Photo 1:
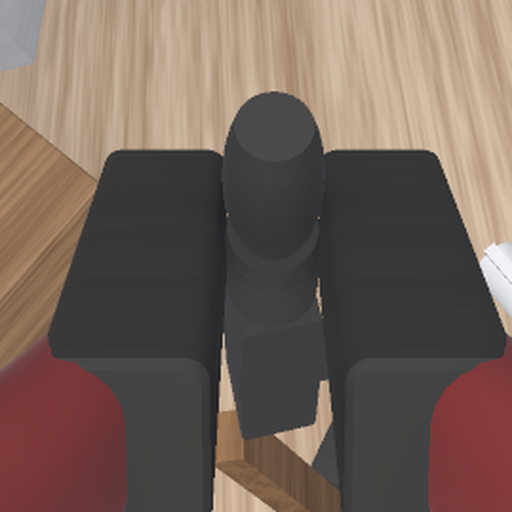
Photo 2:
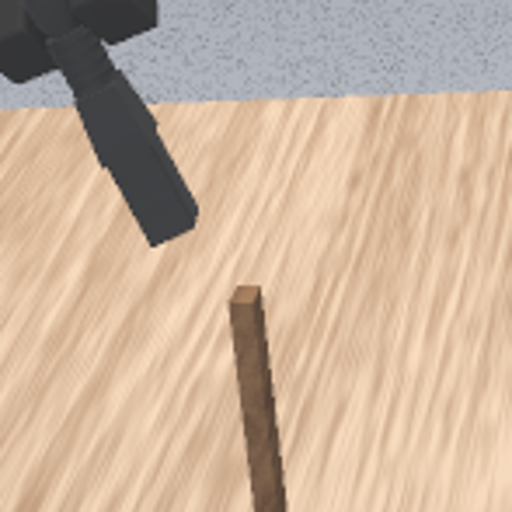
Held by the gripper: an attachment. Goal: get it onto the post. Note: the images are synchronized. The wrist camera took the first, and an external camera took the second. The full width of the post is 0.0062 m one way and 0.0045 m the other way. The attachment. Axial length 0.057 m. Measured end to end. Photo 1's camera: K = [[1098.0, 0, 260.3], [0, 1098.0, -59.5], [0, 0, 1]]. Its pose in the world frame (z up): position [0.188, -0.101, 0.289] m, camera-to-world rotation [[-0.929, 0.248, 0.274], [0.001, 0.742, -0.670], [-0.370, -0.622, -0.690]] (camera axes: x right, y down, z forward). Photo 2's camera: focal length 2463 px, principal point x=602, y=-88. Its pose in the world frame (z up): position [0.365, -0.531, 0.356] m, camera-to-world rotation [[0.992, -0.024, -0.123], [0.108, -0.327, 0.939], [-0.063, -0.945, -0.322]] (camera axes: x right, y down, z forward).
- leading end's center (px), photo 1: x=269, y=388
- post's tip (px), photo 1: x=227, y=435
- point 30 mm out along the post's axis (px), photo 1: x=119, y=349
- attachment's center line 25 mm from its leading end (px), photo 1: x=271, y=299
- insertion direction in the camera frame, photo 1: [0.37, 0.62, 0.69]
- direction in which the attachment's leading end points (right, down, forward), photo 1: [0.00, 0.66, 0.75]
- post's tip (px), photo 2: x=244, y=294
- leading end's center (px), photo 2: x=176, y=228
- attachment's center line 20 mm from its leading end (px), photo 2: x=122, y=132
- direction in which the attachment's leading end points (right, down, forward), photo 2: [0.42, 0.87, 0.24]
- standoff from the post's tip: 13.1 mm
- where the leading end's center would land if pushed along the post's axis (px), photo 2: x=184, y=294
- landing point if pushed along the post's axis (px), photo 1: x=307, y=423
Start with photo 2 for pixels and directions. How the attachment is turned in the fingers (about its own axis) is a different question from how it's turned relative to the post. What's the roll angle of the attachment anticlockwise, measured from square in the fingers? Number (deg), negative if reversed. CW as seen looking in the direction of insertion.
12.6
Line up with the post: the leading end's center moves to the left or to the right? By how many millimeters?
10.4 mm right
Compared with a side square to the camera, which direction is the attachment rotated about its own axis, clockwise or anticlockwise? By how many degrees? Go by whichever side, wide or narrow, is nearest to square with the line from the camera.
Unclear from this view: somewhere between 36.0 degrees clockwise and 8.0 degrees clockwise. A closer look or another angle would help.
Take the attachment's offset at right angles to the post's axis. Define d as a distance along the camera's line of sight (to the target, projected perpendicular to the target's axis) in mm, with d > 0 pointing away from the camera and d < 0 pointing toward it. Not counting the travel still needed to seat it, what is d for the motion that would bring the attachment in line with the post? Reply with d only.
-3.3
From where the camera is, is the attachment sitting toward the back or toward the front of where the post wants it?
back
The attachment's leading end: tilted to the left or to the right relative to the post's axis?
right
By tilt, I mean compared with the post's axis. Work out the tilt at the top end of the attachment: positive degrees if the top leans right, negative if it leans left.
-20.3°
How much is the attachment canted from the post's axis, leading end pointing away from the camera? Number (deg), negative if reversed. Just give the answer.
-7.9
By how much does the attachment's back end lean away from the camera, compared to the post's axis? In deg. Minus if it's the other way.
7.9
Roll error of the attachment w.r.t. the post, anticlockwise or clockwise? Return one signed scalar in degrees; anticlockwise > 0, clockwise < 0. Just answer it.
12.5
